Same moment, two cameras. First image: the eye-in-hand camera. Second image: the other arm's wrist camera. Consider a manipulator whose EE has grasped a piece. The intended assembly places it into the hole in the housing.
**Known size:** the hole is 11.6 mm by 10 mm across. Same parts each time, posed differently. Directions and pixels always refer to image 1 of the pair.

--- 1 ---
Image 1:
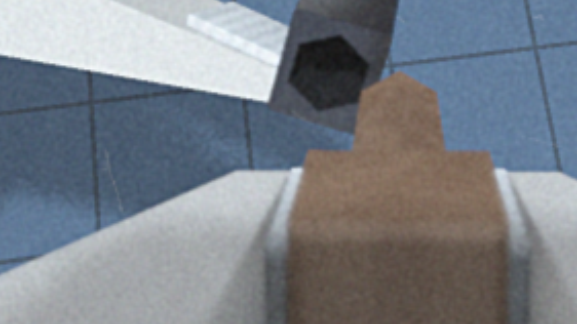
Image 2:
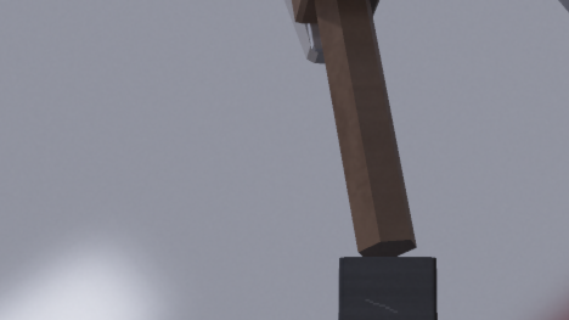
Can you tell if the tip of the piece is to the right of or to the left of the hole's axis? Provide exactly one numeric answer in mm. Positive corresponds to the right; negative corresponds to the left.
10

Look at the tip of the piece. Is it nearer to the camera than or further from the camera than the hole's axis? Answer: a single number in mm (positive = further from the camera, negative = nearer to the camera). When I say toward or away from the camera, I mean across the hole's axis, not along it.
1

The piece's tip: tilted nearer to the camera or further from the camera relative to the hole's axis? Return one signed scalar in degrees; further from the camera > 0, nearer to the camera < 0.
10

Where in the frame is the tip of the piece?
(399, 113)

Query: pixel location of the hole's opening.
(328, 73)

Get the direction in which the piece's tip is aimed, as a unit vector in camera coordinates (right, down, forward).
[-0.02, -0.19, 0.98]

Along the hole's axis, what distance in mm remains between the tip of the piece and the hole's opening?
6 mm

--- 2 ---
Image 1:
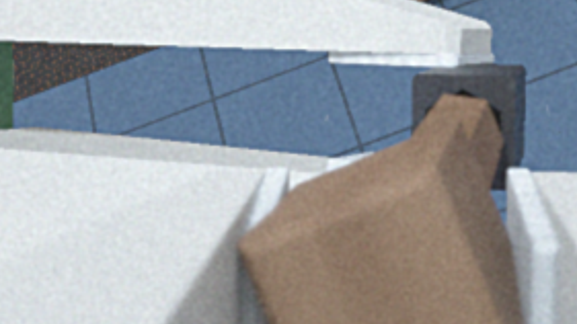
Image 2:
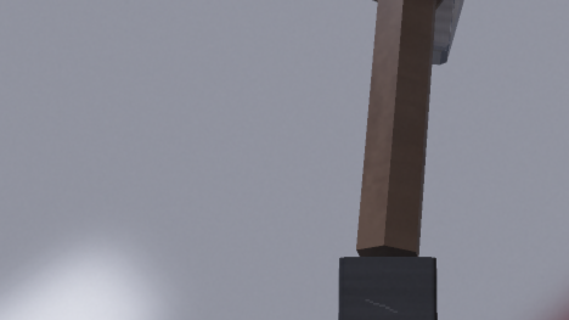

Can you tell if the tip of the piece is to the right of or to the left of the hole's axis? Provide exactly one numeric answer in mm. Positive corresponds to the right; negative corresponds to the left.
0

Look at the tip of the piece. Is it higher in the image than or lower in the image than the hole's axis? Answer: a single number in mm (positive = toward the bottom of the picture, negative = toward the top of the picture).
0

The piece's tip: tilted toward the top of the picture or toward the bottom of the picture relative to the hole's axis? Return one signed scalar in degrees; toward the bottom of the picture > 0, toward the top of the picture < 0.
-4

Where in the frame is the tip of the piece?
(460, 133)

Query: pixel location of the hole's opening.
(462, 132)

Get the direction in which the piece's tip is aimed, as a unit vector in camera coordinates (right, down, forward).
[0.11, -0.14, 0.98]

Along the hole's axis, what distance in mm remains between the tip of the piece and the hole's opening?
2 mm
